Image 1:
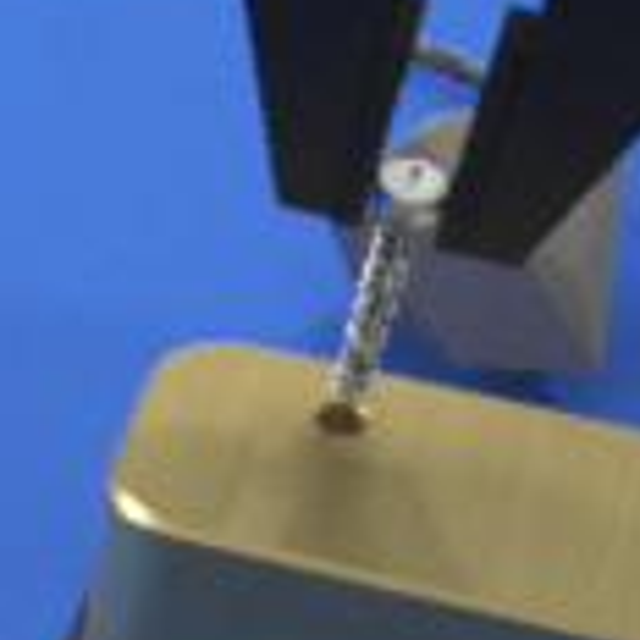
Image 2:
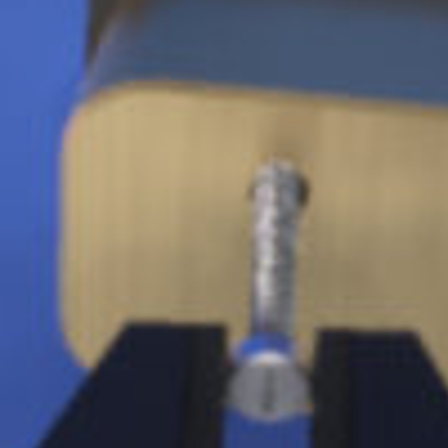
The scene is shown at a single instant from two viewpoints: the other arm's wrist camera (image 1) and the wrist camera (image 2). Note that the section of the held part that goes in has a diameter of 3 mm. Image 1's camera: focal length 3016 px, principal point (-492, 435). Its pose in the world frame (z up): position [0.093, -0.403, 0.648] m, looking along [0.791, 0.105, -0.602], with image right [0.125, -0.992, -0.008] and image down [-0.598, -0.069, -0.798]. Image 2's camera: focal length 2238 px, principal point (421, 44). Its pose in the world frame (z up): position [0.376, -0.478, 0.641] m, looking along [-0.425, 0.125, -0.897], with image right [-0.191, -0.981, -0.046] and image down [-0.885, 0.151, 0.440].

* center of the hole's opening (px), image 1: (342, 418)
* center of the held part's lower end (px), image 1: (349, 387)
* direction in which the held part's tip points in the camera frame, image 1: [-0.02, 0.70, 0.71]
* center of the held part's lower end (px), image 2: (278, 178)
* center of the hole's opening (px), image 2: (280, 194)
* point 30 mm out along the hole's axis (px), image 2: (230, 439)
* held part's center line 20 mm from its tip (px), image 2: (270, 364)
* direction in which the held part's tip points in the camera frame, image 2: [-0.03, -0.56, 0.83]
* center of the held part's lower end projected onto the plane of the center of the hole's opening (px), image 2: (280, 167)
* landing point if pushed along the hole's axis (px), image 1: (346, 402)

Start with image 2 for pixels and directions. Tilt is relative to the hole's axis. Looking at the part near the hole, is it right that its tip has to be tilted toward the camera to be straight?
No

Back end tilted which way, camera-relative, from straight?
Away from the camera.

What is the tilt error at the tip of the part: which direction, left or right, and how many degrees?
Left, 6°

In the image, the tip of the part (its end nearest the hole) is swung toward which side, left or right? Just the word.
left

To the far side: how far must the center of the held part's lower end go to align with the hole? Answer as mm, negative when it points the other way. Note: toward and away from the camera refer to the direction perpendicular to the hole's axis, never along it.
2.3
